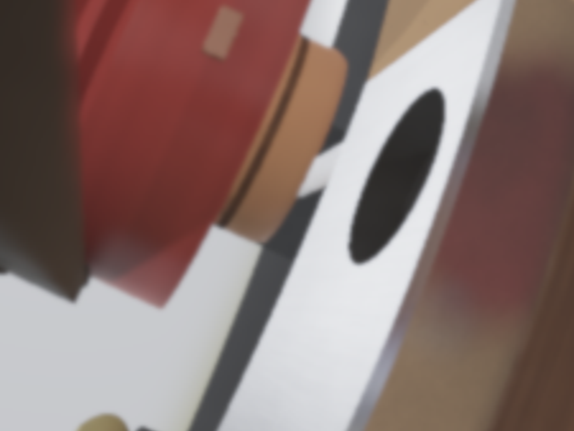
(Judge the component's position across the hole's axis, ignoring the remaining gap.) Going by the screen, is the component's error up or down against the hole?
The error is down on the screen.
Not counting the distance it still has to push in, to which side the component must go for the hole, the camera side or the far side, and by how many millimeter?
To the far side, 15.1 mm.
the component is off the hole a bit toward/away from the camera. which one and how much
toward, 15.1 mm
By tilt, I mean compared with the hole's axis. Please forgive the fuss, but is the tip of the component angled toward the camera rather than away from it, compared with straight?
Yes
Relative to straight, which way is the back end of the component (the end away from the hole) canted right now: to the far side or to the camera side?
Far side
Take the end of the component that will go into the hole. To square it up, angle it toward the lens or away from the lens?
Away from the lens
